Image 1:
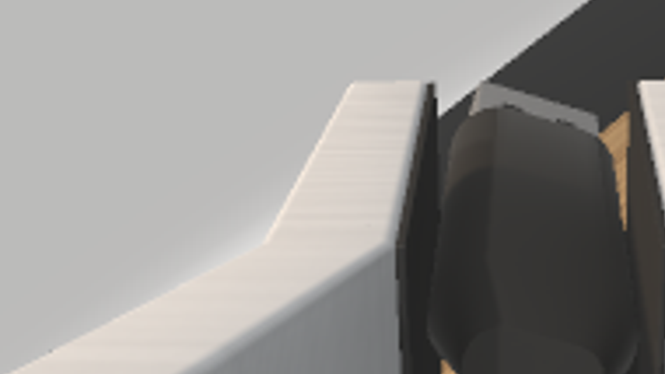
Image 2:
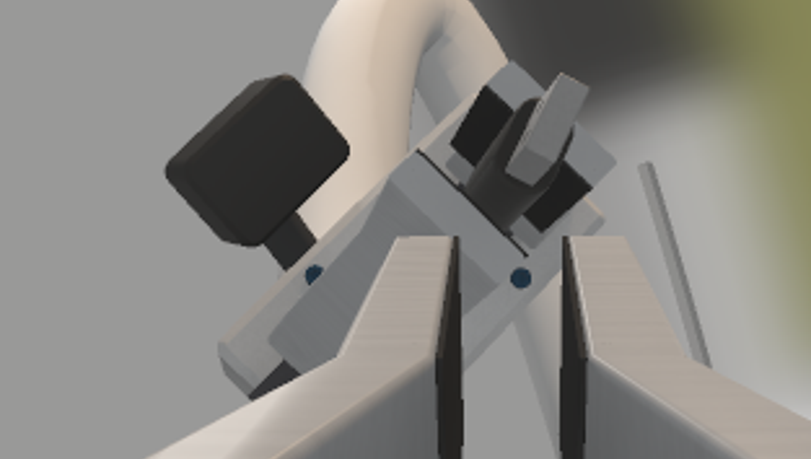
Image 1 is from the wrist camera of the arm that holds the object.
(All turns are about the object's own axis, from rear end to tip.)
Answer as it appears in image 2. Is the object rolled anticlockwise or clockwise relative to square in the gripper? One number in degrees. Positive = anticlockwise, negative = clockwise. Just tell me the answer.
18

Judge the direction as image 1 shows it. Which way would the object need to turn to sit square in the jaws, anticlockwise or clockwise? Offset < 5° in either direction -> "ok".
Anticlockwise

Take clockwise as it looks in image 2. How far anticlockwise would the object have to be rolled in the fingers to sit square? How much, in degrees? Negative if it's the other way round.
-18

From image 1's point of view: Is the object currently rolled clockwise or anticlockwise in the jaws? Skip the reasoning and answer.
Clockwise

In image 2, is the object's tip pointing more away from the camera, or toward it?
Toward
